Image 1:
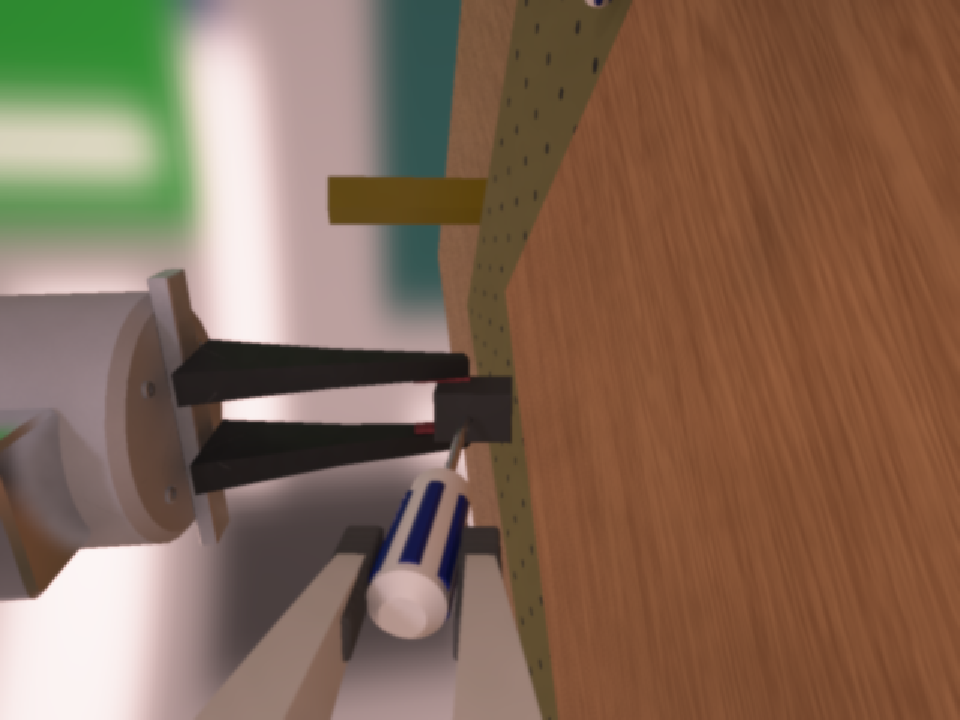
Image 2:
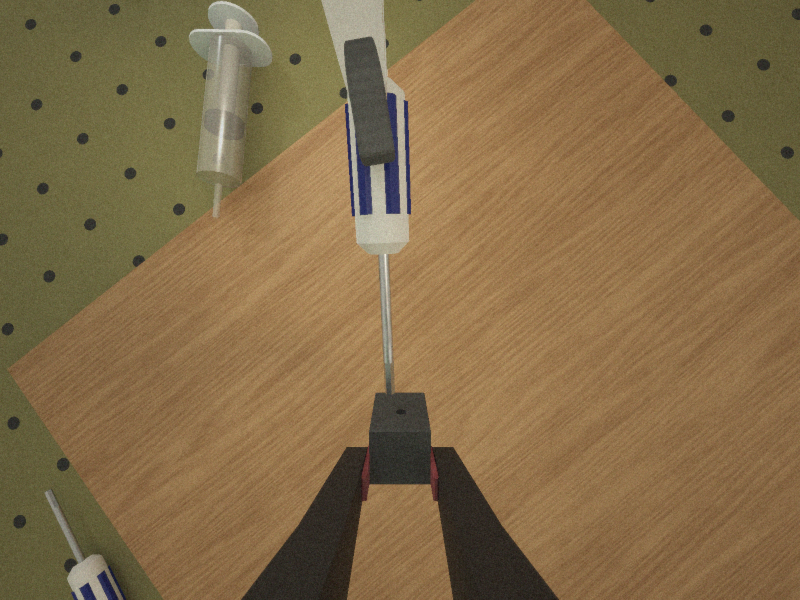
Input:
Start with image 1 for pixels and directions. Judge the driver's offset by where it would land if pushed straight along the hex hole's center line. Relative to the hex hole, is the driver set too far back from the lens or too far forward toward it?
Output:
Too far forward toward the lens, 3.2 mm.
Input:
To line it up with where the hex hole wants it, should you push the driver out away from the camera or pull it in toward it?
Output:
Push out
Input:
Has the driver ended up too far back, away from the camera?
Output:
No
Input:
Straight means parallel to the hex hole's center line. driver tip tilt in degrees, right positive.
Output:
3
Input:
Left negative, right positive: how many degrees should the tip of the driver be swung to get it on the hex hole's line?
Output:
-3°
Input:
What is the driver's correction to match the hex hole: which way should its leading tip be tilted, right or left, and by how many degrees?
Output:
Left, 3 degrees
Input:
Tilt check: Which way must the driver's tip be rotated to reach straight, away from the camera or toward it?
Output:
The tip must be rotated 2° toward the camera.
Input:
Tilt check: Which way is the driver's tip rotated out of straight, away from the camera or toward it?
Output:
The tip is rotated 2° away from the camera.
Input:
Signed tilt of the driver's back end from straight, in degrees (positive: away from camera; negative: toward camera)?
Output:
-2°
